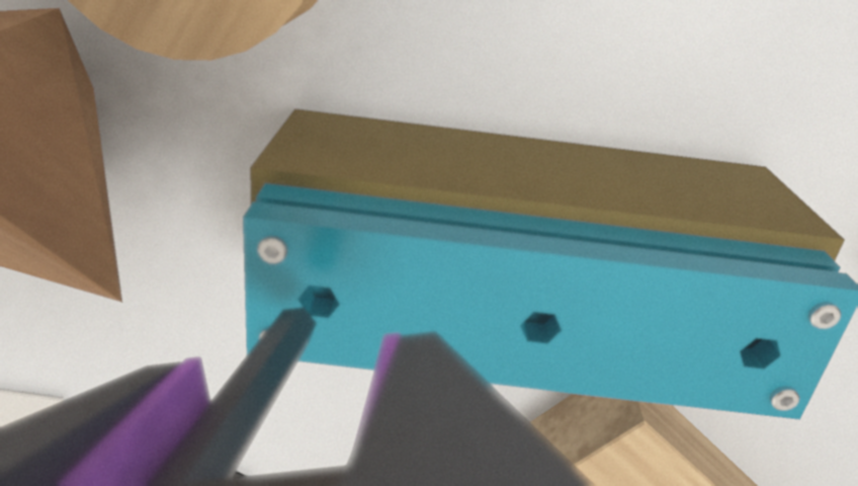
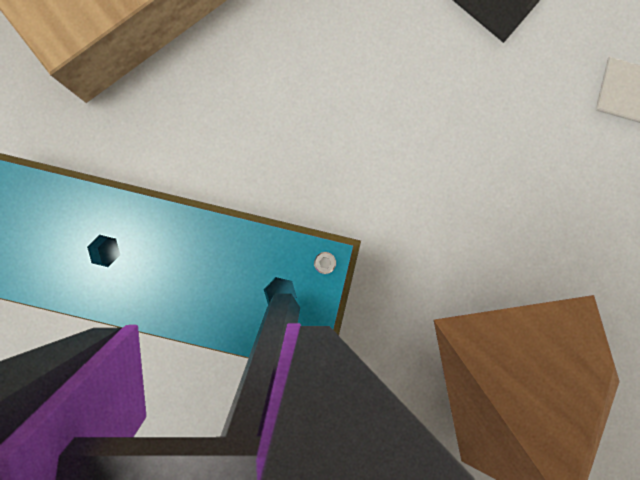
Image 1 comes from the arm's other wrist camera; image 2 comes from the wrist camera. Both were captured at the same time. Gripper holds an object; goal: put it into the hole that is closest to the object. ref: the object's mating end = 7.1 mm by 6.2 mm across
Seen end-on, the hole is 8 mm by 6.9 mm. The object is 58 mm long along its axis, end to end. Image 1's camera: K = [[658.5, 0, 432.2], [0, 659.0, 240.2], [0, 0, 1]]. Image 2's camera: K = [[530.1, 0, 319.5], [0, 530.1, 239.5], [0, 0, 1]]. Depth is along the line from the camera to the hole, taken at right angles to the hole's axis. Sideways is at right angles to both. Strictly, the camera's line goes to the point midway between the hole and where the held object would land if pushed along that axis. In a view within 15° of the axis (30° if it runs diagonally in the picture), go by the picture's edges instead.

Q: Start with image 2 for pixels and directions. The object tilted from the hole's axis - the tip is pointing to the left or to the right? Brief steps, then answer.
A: Tip at (283, 306)
50 mm back along its center line: (246, 445)
If it were straight, that would be at (266, 333)
The difference has a component of 21.2 px to the left
At about 8.41 px/mm, that's 21.2 / 8.41 = 2.5 mm
Its tail end leans asin(2.5 / 50) = 3° that way, so its tip points to the right
Final answer: Right
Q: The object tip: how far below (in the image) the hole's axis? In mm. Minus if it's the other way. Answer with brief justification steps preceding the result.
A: Tip at (283, 306), hole at (280, 293)
Gap along the axis ≈ 10.6 mm
Pushed straight in, it lands at (285, 304)
Its miss has a component of 10.7 px toward the bottom of the picture
Scale that way ≈ 4.32 px/mm
Offset = 10.7 / 4.32 = 2.5 mm
Final answer: +2.5
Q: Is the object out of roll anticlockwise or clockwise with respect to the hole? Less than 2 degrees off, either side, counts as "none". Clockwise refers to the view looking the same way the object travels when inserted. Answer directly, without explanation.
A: Anticlockwise
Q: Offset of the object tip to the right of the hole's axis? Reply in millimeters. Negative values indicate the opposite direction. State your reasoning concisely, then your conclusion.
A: Tip at (283, 306), hole at (280, 293)
Gap along the axis ≈ 10.6 mm
Pushed straight in, it lands at (285, 304)
Its miss has a component of 5.3 px to the right
Scale that way ≈ 4.31 px/mm
Offset = 5.3 / 4.31 = 1.2 mm
Final answer: +1.2
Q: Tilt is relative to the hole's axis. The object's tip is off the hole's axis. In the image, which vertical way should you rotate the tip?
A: Down
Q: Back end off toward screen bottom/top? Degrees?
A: Toward screen bottom, 16°
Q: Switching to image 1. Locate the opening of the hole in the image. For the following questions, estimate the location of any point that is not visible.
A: (318, 301)
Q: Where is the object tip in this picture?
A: (296, 324)
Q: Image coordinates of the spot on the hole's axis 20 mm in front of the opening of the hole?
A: (294, 370)
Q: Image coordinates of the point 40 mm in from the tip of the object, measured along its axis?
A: (216, 443)
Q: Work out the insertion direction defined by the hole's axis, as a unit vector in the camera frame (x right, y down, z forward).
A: [0.04, -0.47, 0.88]
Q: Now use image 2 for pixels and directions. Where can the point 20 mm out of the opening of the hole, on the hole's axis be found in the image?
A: (275, 297)
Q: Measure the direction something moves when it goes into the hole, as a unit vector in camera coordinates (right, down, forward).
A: [-0.03, 0.06, 1.00]
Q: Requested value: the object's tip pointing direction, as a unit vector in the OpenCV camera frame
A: [0.02, -0.21, 0.98]
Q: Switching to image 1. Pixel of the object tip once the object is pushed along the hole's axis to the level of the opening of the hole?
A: (309, 291)
